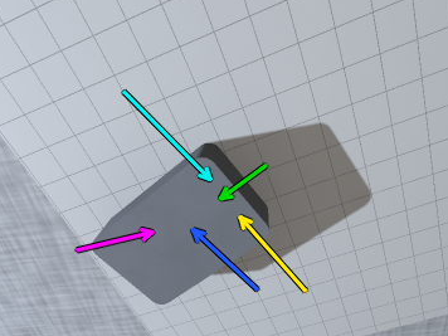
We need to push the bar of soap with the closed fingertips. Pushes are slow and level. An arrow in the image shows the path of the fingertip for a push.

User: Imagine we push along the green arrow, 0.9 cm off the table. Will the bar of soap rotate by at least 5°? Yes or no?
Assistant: No
